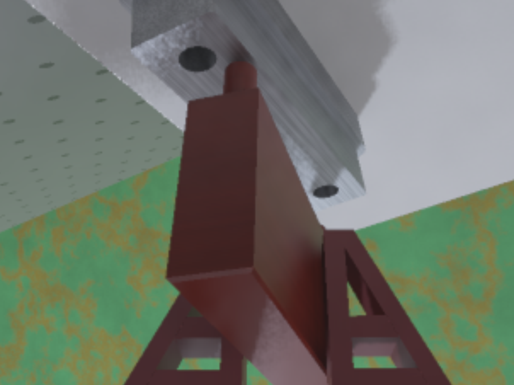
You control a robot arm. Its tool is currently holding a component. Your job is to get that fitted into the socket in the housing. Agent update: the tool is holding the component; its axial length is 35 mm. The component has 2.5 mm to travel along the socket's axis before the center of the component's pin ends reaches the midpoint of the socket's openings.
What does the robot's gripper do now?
Swing the component's tail end 6.7 deg to the right and 4.1 deg further from the camera, pivoting on its leading end. Turn it 11.0 deg anticlockwise, as seen from its tail end. Move the component 1.2 mm to the left and 4.3 mm nearer to the camera. Then slide it straight in.
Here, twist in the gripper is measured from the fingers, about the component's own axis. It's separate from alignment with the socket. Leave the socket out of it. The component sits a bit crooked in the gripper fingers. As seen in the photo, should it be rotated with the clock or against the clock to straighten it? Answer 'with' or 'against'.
with
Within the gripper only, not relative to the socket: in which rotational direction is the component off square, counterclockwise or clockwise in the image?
Counterclockwise
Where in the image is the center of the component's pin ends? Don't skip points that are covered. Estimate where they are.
[284, 162]
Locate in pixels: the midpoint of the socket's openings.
[273, 137]
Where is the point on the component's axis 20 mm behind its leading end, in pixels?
[284, 266]
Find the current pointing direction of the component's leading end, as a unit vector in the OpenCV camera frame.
[-0.01, -0.79, 0.62]
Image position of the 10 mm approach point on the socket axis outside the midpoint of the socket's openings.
[280, 187]
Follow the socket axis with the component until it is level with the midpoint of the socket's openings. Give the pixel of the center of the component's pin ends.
[282, 150]
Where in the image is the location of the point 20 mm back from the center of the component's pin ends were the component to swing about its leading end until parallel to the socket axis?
[300, 268]
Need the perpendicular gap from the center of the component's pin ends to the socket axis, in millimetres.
4.5 mm
